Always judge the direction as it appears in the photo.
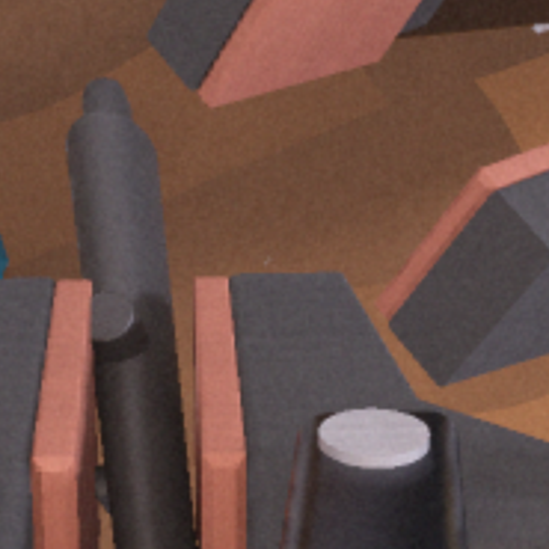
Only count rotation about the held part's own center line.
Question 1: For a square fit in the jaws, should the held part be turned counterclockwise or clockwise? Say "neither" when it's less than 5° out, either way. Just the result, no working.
clockwise
